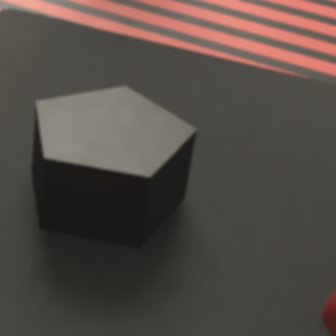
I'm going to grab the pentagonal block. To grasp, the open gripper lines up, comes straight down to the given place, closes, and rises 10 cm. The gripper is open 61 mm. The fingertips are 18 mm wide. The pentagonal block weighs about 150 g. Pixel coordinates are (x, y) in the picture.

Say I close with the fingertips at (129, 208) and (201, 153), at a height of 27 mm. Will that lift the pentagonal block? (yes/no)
yes
